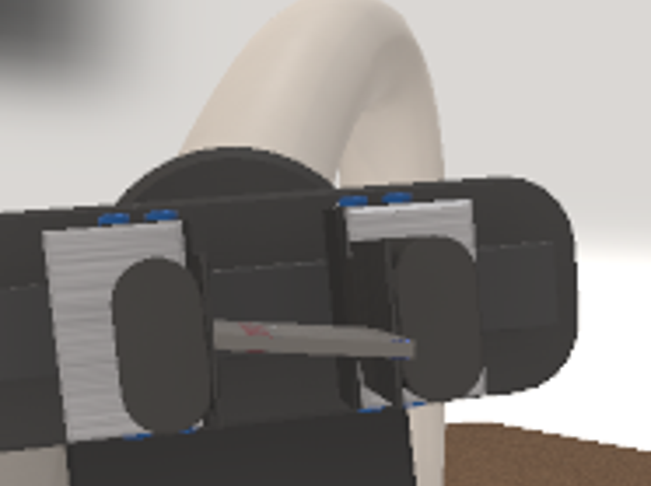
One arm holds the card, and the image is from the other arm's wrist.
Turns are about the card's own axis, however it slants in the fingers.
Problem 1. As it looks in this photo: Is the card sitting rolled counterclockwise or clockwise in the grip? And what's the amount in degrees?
8° clockwise
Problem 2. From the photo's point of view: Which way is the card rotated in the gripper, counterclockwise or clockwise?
Clockwise
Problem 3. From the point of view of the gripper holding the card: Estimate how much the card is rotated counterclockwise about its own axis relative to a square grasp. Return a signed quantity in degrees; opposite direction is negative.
8
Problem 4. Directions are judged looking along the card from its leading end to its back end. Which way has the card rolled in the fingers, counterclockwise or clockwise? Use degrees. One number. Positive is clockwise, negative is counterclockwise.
8
